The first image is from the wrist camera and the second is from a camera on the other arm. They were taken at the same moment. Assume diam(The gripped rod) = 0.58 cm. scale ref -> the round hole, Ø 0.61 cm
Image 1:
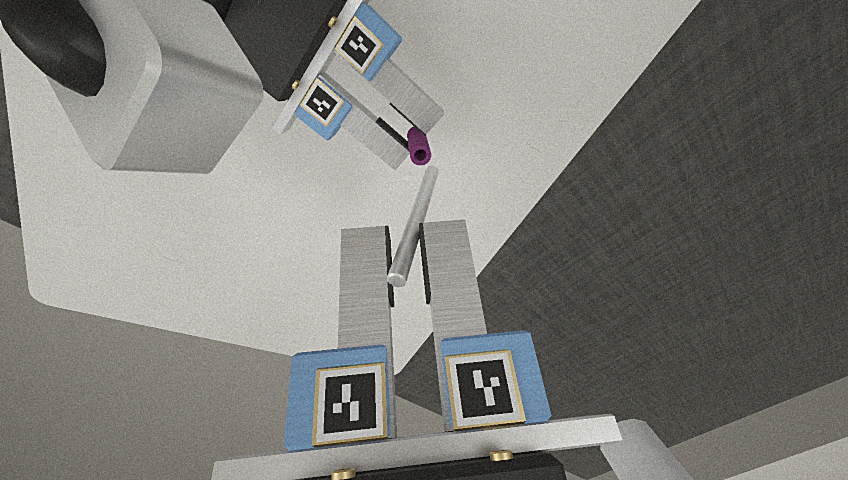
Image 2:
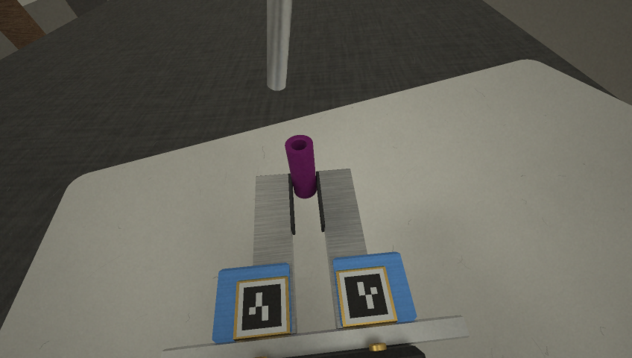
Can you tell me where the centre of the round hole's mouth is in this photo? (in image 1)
[420, 155]

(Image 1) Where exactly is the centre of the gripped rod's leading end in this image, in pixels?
[432, 170]

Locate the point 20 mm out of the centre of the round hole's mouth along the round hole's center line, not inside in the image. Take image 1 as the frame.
[424, 173]

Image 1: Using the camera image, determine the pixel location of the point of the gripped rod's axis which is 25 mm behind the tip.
[422, 202]

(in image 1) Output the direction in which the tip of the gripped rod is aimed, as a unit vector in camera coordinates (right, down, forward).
[0.18, -0.64, 0.75]

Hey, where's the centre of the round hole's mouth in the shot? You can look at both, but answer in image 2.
[298, 143]

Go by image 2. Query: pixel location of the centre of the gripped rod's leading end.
[276, 85]

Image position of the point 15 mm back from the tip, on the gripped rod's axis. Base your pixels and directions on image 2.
[278, 36]

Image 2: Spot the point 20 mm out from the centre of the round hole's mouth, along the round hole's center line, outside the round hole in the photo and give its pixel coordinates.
[292, 96]

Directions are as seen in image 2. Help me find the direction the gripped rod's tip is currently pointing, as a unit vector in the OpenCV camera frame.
[-0.17, 0.52, 0.84]

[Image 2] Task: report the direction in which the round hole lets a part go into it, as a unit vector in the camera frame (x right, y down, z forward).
[0.06, 0.65, 0.76]

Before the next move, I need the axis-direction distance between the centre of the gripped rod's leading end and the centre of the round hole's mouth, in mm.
24.0

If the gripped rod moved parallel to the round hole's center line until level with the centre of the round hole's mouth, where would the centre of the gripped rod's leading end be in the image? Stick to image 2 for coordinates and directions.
[287, 144]

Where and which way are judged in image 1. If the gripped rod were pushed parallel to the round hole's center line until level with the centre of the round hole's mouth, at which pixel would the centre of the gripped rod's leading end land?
[426, 149]

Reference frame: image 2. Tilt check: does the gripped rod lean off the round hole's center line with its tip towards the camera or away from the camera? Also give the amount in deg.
11° away

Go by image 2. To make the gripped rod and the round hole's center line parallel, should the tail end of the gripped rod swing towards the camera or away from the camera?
Away
